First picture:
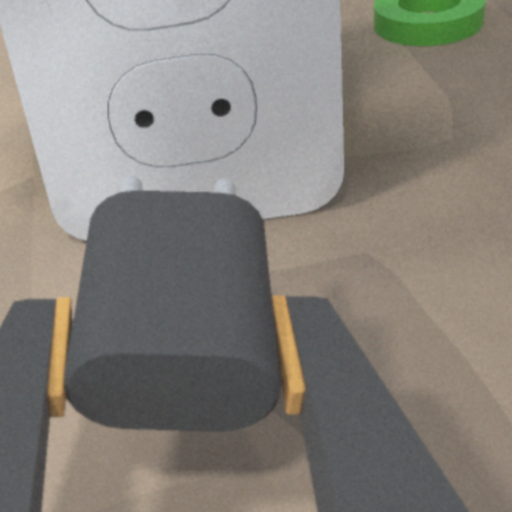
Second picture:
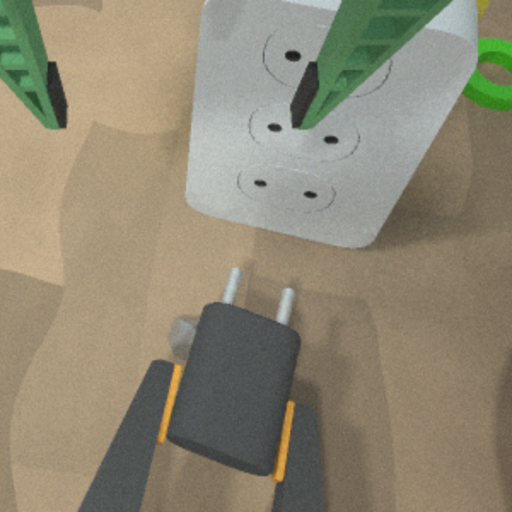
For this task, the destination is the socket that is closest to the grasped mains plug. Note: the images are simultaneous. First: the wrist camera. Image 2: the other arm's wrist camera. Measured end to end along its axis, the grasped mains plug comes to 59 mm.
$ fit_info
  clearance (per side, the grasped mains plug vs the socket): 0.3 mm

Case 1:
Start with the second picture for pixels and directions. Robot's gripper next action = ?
Swing the grasped mains plug's tail end 4° right, pivoting on its leading end. Turn it 9° counterclockwise, as seen from its tail end. Shift the grasped mains plug 1.7 mm right and 5.1 mm farther from the camera. Then slide it straight in.
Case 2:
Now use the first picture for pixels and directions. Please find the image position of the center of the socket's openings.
[182, 113]
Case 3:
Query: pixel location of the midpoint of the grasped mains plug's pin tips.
[178, 184]
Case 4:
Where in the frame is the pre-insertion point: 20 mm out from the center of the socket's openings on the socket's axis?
[186, 154]
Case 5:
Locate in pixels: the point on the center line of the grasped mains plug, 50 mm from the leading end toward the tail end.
[172, 355]
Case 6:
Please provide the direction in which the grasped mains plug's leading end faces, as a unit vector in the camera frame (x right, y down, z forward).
[0.02, -0.64, 0.77]
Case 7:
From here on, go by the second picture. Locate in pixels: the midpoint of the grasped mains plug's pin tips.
[263, 279]
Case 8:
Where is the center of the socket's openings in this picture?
[285, 189]
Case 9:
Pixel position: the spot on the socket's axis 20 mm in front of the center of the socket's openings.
[276, 235]
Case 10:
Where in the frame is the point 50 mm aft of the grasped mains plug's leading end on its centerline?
[224, 427]
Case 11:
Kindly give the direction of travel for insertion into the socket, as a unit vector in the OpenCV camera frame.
[0.26, -0.79, 0.55]
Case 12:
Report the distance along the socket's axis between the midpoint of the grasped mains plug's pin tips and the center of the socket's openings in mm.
40.6 mm
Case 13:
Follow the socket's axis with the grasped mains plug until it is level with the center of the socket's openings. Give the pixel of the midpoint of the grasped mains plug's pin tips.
[282, 181]
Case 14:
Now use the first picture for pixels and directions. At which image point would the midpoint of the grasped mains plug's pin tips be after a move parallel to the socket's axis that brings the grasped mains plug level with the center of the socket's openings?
[171, 96]
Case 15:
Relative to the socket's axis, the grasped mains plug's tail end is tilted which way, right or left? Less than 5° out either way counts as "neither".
neither
